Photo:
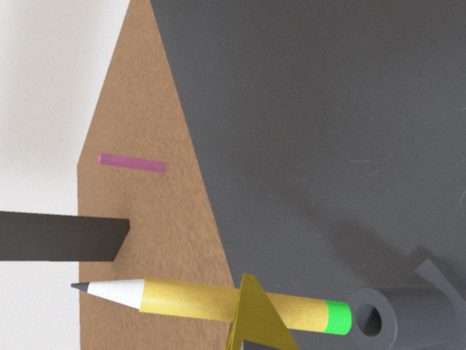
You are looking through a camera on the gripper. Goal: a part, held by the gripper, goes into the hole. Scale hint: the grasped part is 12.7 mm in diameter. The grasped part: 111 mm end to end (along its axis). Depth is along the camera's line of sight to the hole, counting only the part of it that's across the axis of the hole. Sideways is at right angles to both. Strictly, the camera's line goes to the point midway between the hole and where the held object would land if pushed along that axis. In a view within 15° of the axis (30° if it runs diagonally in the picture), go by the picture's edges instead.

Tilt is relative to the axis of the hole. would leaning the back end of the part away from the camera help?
no
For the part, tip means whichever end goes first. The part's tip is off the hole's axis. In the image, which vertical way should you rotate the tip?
Up
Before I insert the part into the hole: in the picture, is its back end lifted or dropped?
Lifted
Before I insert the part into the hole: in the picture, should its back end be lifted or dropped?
Dropped
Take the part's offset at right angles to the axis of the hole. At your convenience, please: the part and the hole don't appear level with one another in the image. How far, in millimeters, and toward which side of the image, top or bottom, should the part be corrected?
Toward the bottom, 1.5 mm
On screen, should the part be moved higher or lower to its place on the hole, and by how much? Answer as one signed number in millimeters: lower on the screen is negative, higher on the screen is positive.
-1.5 mm
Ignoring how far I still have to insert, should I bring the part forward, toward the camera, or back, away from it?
I should bring it forward.
